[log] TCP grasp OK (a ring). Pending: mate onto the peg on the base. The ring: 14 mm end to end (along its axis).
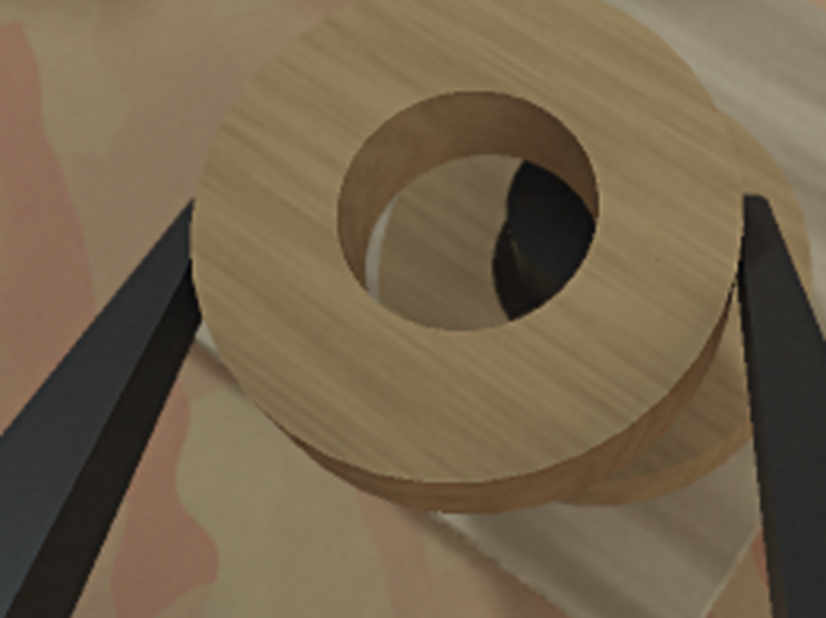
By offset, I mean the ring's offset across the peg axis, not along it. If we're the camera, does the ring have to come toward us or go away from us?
away from us
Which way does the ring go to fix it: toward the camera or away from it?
Away from the camera, 4.9 mm.
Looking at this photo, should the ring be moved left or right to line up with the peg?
It should be moved right.
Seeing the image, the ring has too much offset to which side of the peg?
The left
